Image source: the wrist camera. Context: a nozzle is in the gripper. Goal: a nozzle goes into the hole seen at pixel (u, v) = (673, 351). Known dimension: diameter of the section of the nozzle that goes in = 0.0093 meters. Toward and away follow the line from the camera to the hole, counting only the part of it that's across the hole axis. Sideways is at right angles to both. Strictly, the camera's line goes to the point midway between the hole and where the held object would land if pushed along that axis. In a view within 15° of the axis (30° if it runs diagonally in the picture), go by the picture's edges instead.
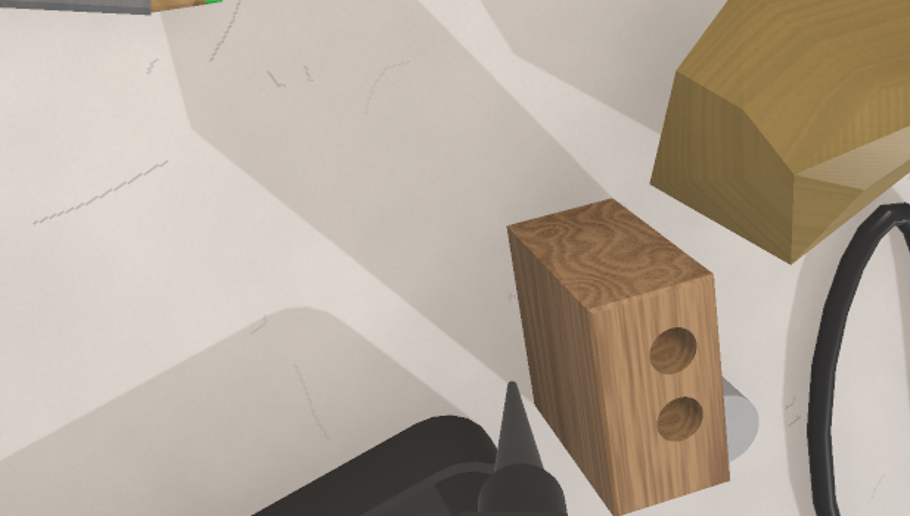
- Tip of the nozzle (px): (512, 385)
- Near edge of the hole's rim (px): (659, 334)
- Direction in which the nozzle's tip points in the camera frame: [0.05, -0.19, 0.98]
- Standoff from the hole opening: 2 mm
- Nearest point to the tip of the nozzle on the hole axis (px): (677, 354)
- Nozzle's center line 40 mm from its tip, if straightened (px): (593, 503)
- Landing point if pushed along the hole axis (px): (509, 381)
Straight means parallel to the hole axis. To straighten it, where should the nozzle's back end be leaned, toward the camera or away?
It should be leaned away from the camera.
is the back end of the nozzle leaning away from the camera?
no
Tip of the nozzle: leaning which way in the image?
Right
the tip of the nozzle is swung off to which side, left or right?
right
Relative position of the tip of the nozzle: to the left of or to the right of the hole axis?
Left
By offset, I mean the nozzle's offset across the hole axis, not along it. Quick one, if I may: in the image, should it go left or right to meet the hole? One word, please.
right
